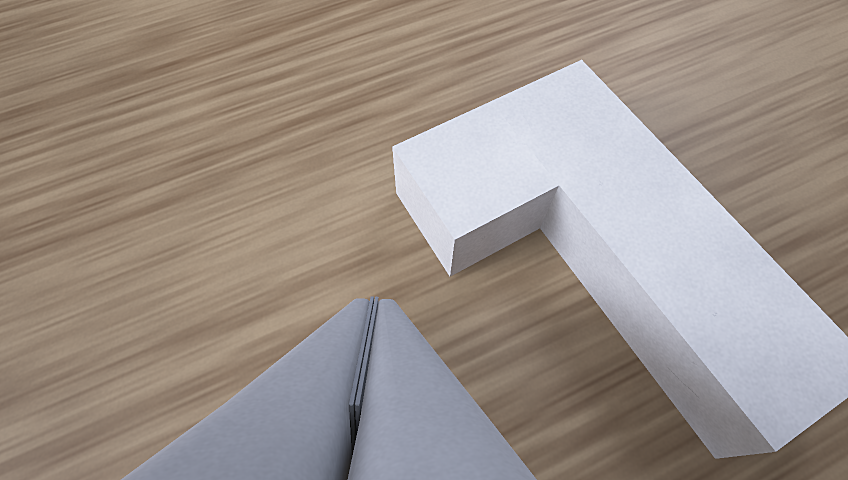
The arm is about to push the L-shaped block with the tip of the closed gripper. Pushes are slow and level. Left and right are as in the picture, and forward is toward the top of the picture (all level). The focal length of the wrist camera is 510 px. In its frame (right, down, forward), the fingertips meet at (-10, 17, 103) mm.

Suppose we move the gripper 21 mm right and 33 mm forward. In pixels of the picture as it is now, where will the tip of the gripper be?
(473, 189)

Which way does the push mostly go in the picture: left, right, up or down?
up

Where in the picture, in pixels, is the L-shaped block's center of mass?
(601, 228)

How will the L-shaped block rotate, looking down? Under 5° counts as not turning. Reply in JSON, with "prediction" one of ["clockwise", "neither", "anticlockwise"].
{"prediction": "clockwise"}

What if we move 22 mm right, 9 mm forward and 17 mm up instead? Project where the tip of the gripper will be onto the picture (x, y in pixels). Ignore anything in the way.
(494, 249)
